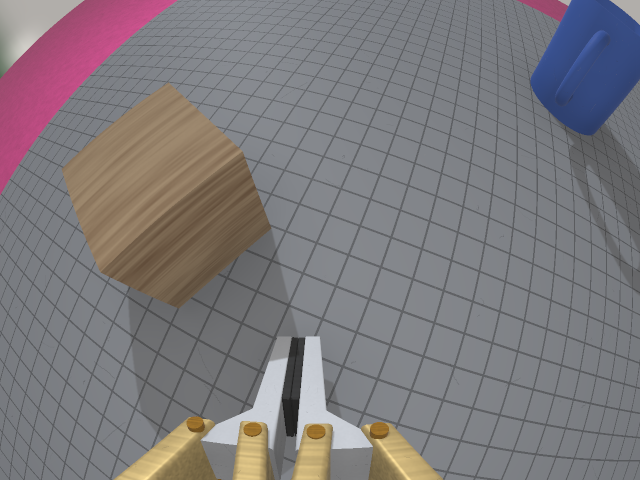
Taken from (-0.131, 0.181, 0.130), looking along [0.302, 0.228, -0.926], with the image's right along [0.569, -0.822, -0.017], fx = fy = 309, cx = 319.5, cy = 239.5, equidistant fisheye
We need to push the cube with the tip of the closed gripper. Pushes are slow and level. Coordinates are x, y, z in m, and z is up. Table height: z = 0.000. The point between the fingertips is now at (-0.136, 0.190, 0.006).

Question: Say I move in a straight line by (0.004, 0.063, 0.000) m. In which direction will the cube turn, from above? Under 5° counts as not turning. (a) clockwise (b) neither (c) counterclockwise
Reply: a

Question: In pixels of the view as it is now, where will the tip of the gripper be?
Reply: (192, 261)

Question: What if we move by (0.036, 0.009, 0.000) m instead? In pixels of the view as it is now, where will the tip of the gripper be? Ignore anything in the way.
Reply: (332, 272)

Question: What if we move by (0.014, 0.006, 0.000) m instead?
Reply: (307, 317)

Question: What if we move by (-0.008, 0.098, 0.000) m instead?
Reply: (133, 240)
